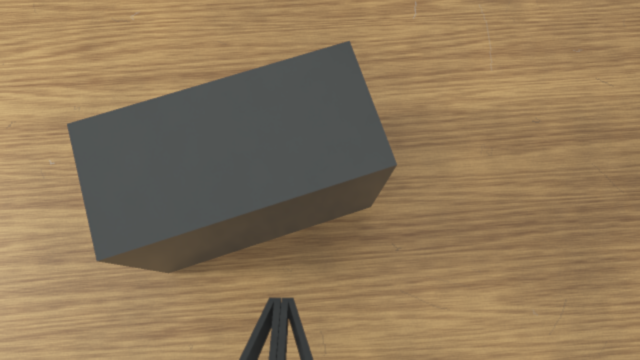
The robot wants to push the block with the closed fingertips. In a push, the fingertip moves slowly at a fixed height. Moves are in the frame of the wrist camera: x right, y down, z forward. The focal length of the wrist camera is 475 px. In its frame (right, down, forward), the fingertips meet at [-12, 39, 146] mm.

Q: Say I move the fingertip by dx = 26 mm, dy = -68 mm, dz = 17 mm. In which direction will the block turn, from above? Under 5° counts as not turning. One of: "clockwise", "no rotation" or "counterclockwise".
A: counterclockwise

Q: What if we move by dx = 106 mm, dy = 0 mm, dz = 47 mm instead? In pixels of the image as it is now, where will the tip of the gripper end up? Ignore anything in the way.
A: [552, 275]
